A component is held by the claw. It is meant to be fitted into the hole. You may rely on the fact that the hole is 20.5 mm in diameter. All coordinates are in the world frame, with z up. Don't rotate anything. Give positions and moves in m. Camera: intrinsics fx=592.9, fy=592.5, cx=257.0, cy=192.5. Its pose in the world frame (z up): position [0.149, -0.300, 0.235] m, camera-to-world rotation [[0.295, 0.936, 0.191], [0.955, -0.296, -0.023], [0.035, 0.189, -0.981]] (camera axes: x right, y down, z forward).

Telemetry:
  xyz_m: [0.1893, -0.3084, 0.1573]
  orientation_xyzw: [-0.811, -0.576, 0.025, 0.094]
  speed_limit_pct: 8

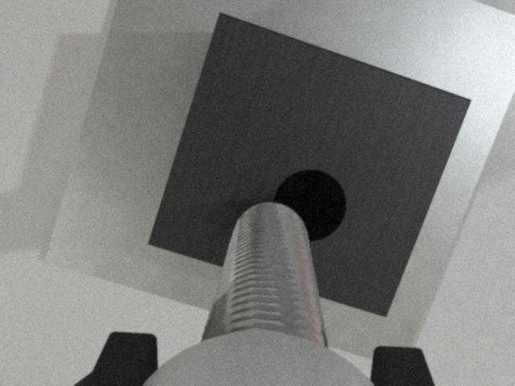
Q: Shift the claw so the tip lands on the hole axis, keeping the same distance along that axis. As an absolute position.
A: [0.1860, -0.2955, 0.1573]
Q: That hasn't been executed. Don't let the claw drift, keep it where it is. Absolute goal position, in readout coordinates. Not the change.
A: [0.1893, -0.3084, 0.1573]
